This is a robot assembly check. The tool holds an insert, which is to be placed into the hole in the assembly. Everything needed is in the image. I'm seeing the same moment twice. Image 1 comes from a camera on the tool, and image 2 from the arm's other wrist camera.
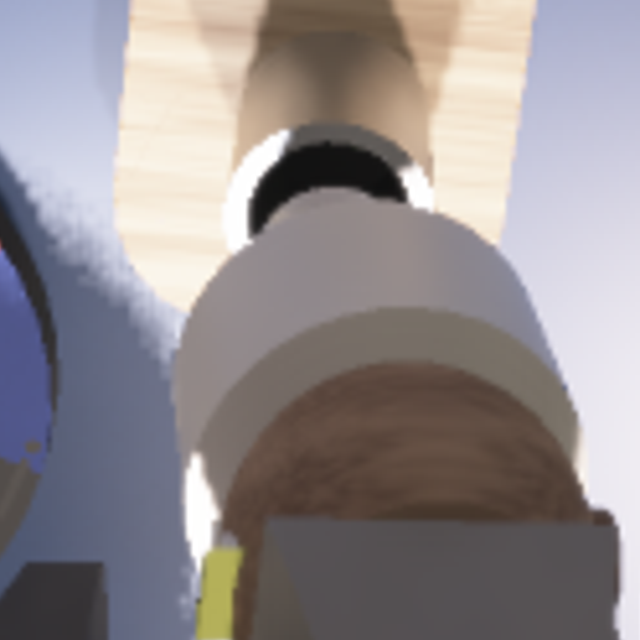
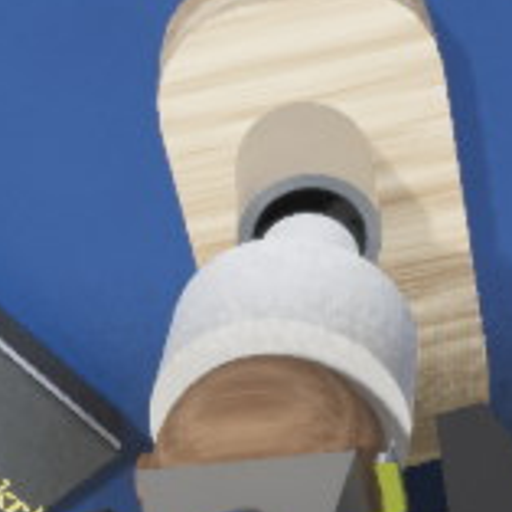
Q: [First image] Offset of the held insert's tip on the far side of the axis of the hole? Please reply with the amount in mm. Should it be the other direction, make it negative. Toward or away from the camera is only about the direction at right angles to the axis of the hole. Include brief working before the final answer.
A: The first image: tip at (328, 251), hole at (330, 219)
The second image: tip at (309, 255), hole at (309, 239)
Let g be the gap along the axis, d the offset away from the first image's camera, and s the offset to the right in the first image
s ≈ 0.0 mm
In the first image it looks 2.1 mm out along the axis: 0.46 g + 0.89 d = 2.1
In the second image it looks 1.5 mm out along the axis: 0.49 g - 0.86 d + 0.16 s = 1.5
Solving: g = 3.8 mm, d = 0.4 mm
Answer: 0.4
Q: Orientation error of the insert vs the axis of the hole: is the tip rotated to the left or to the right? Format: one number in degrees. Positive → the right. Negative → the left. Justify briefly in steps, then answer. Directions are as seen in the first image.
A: Tip at (328, 251)
30 mm back along its center line: (394, 511)
If it were straight, that would be at (317, 513)
The difference has a component of 76.9 px to the right
At about 18.02 px/mm, that's 76.9 / 18.02 = 4.3 mm
Its back end leans asin(4.3 / 30) = 8° that way, so its tip points to the left
Answer: -8
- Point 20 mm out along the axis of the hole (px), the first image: (323, 373)
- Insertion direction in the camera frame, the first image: [0.00, -0.26, 0.97]
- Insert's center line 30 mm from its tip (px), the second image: (276, 442)
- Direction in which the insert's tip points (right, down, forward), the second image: [0.15, -0.65, 0.74]
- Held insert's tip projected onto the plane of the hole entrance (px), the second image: (308, 236)
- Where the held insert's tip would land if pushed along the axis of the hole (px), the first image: (330, 225)
